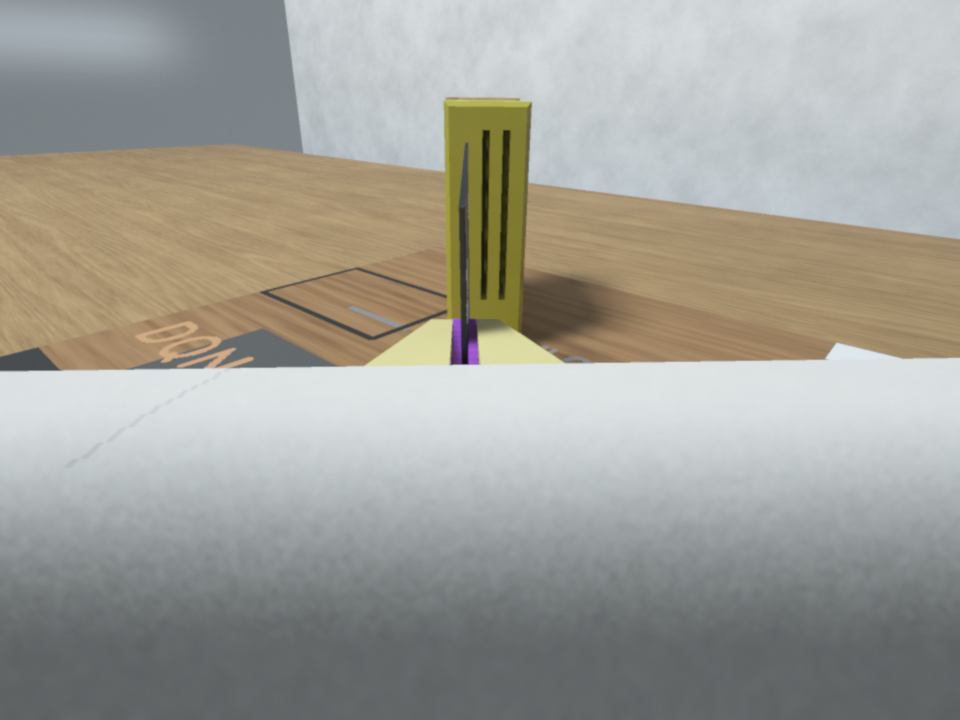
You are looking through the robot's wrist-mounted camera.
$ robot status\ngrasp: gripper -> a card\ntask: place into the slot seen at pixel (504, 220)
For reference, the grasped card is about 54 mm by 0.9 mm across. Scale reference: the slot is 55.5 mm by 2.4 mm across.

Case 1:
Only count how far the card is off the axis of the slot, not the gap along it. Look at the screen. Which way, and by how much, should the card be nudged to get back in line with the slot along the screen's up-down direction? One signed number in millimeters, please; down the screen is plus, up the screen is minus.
-1.4 mm
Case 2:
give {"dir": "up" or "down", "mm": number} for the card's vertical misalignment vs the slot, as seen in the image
{"dir": "down", "mm": 1.4}
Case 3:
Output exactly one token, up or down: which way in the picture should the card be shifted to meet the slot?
up
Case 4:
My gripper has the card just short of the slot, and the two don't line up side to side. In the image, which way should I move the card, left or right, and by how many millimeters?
Right, 12.2 mm
